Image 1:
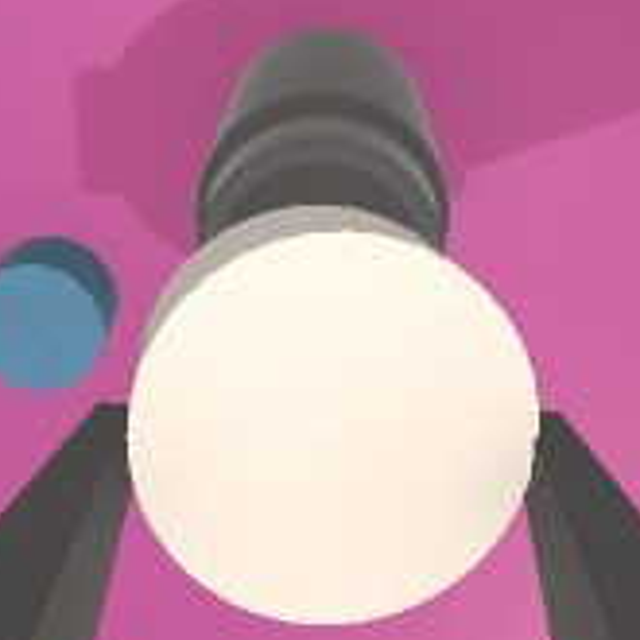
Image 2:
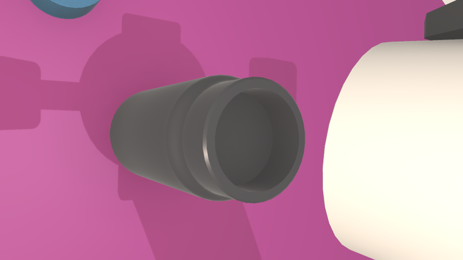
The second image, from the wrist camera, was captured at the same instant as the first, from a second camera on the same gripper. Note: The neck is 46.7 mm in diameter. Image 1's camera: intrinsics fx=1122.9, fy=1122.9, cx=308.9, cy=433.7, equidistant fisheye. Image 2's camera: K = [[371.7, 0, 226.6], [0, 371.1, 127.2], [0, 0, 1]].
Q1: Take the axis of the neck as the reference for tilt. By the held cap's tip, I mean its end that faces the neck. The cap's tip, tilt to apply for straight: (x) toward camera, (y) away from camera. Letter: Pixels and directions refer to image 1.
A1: x
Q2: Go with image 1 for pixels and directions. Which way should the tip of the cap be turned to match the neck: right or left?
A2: Right
